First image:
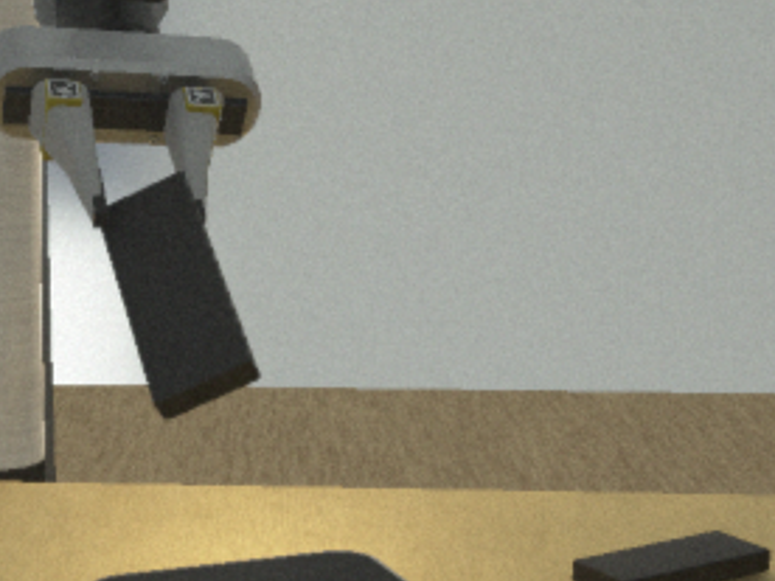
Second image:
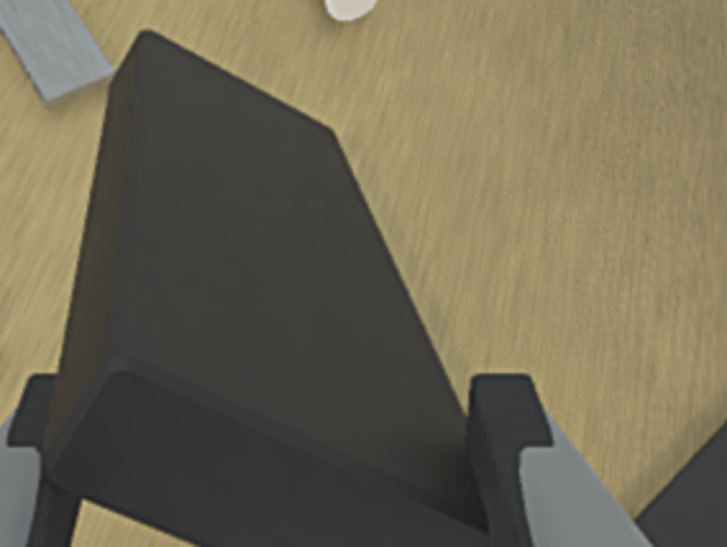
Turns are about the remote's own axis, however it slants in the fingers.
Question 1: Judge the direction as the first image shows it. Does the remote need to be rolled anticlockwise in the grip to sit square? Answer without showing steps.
No
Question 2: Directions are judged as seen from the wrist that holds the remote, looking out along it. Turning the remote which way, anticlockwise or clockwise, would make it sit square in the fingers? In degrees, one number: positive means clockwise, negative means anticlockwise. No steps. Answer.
-31
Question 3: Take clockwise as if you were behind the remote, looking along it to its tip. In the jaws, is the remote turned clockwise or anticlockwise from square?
Clockwise
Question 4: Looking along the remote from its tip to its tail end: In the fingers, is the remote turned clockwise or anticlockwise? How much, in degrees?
31 degrees anticlockwise
